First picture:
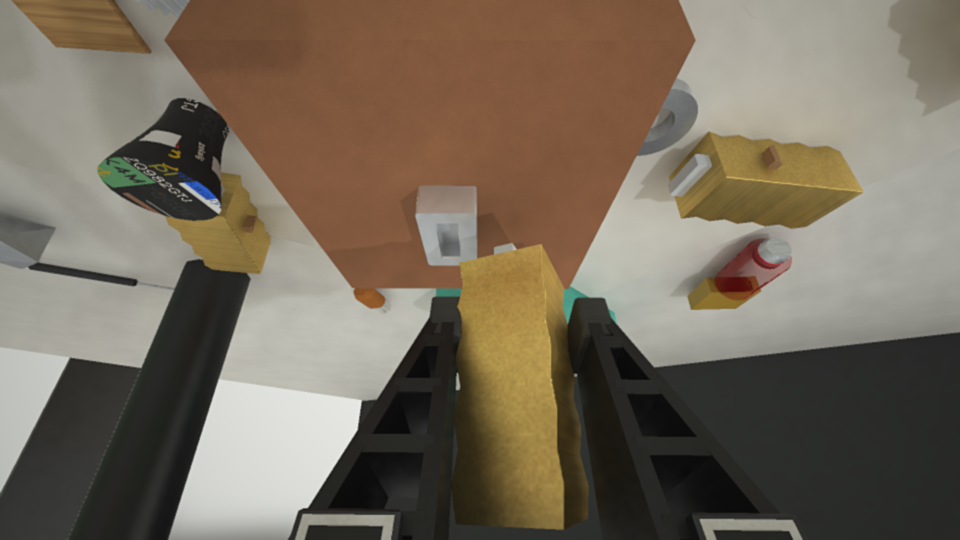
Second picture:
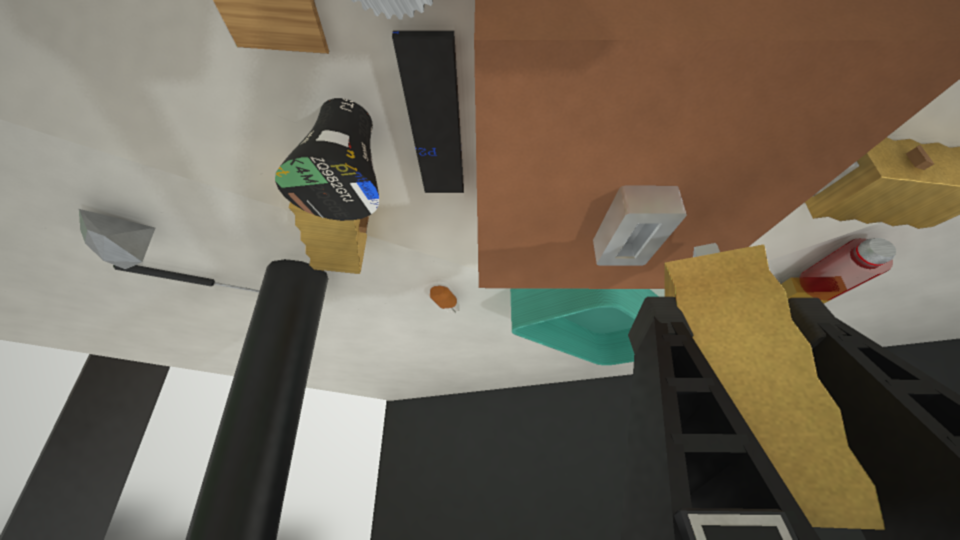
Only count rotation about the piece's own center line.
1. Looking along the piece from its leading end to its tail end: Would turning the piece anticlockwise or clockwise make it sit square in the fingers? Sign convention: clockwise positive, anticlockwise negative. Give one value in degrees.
-23
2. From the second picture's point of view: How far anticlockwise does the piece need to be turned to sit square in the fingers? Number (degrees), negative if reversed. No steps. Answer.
-23
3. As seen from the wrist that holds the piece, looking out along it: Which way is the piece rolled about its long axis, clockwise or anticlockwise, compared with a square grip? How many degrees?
Anticlockwise, 23°
